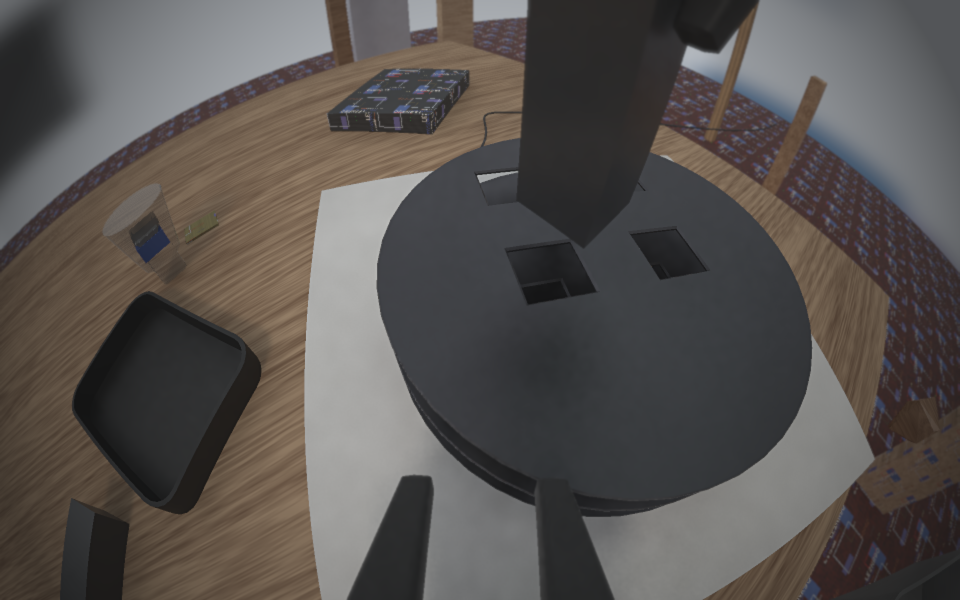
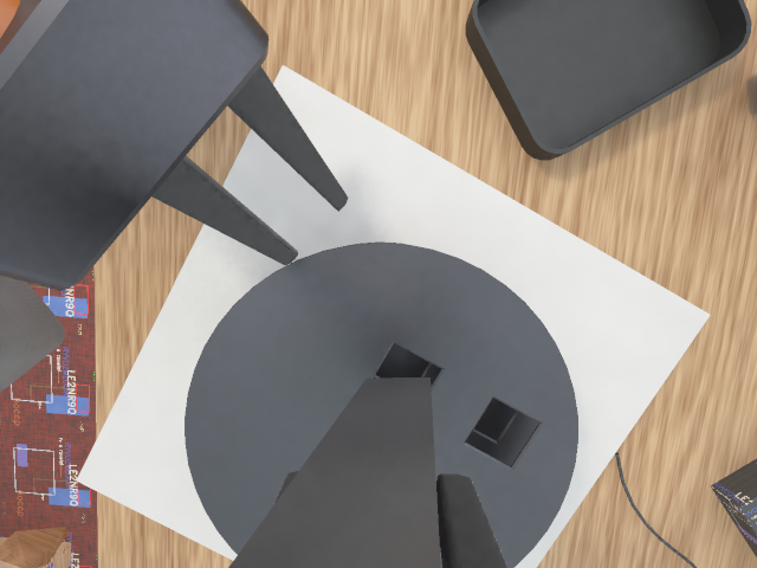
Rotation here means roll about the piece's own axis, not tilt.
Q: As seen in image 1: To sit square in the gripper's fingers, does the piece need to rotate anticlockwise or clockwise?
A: clockwise
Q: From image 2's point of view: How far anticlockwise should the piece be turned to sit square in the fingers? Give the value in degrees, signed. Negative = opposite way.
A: -3.2
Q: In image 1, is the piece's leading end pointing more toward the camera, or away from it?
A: away
